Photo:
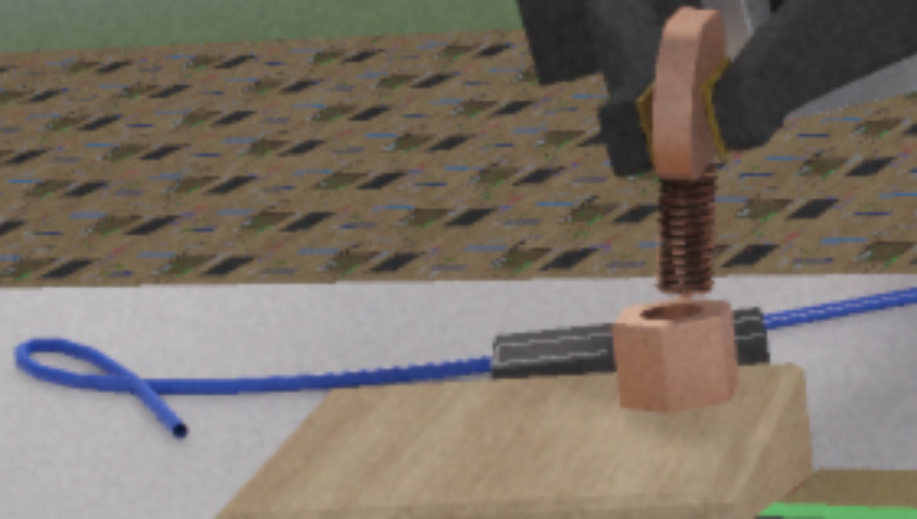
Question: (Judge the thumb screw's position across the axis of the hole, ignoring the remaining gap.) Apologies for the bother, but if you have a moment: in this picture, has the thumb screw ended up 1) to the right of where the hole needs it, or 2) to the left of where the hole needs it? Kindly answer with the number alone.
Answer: 1
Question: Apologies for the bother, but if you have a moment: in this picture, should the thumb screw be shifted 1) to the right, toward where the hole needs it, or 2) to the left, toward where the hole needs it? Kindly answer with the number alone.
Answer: 2
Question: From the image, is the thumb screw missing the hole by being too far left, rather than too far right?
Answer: No
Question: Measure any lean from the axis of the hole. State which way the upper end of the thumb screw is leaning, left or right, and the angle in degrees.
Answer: Right, 7.4 degrees
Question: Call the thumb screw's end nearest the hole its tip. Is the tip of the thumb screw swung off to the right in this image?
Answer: No.
